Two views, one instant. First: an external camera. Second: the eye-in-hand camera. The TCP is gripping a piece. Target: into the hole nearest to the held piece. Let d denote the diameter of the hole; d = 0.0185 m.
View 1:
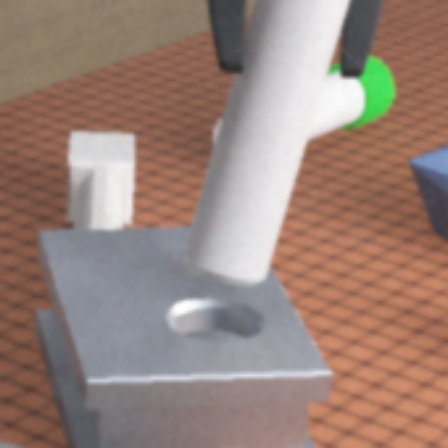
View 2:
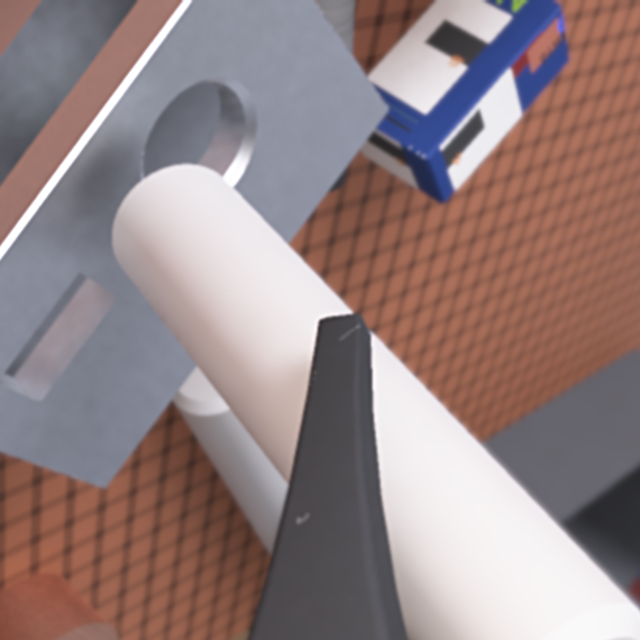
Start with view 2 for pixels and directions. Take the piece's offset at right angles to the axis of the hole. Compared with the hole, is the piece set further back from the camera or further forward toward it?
Further forward
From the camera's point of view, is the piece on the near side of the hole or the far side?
The near side.
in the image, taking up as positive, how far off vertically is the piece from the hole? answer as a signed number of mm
-10.4 mm
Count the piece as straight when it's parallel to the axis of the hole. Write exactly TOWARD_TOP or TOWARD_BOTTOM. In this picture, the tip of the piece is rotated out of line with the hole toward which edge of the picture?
TOWARD_TOP
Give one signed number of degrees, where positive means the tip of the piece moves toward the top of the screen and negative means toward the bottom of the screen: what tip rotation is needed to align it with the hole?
-7
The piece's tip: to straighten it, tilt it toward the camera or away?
Toward, by 15°.
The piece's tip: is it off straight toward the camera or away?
Away, by 15°.
